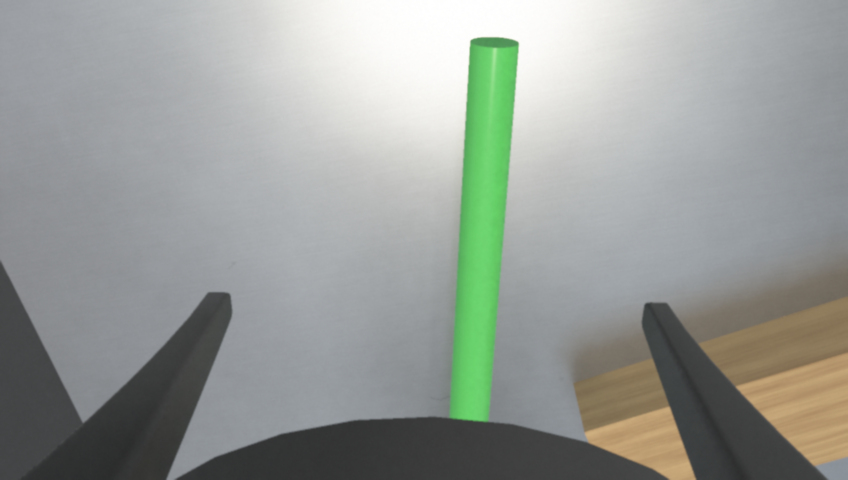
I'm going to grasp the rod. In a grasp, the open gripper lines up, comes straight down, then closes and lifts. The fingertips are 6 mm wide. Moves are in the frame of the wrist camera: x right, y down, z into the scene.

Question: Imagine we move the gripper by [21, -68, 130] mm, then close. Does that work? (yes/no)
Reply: no

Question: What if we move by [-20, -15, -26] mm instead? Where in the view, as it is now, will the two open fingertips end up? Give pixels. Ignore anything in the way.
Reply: [73, 224] and [565, 235]

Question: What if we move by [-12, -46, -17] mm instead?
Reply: [139, 57] and [598, 65]

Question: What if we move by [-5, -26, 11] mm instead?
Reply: [220, 180] and [603, 188]

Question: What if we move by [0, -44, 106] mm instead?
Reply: [308, 147] and [554, 152]
